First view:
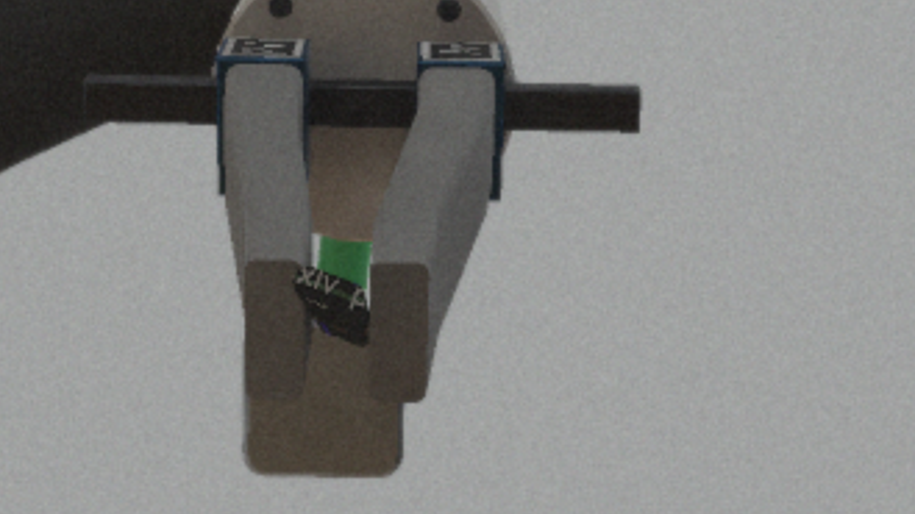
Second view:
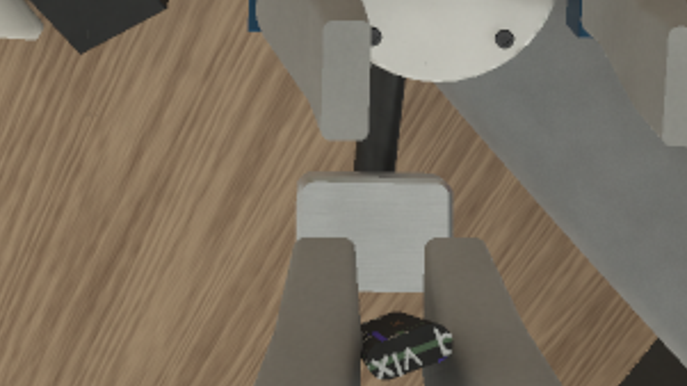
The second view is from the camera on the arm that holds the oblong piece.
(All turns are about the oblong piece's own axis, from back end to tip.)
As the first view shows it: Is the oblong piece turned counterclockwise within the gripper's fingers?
No

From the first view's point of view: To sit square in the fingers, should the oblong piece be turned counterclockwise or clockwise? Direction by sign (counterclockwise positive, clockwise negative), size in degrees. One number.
20
